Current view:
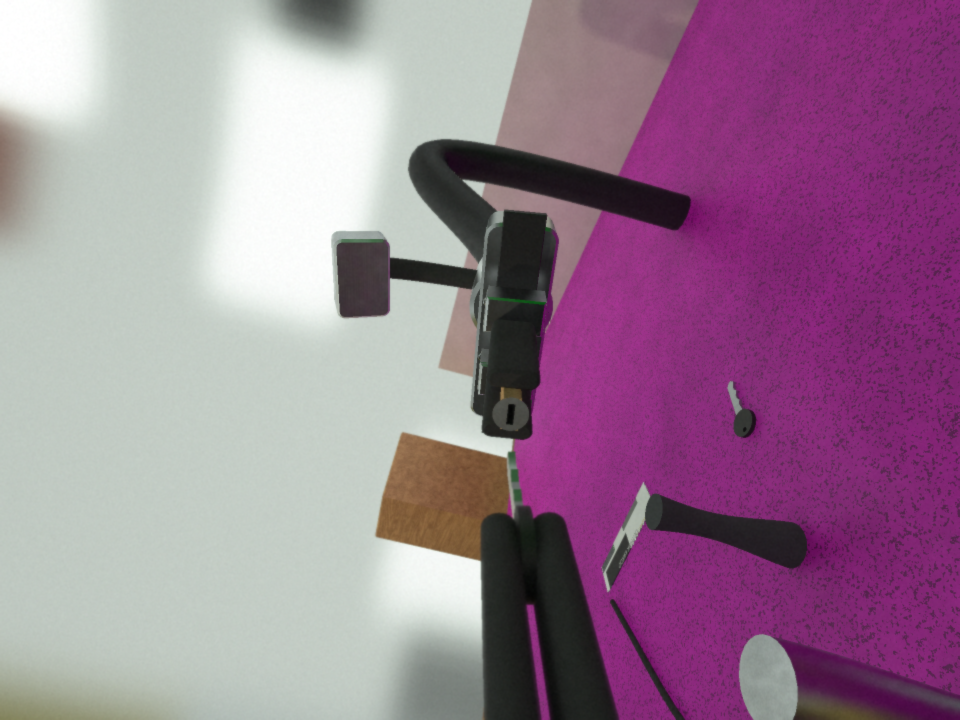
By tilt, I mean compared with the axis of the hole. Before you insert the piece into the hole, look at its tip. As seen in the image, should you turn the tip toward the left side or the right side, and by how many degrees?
The right side, 4 degrees

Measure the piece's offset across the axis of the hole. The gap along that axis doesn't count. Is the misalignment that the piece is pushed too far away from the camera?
No

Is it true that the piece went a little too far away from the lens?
No

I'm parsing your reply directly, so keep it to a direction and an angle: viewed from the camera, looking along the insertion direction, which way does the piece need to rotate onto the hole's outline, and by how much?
clockwise 5°

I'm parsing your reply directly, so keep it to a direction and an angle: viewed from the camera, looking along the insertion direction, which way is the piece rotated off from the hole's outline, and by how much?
counterclockwise 5°
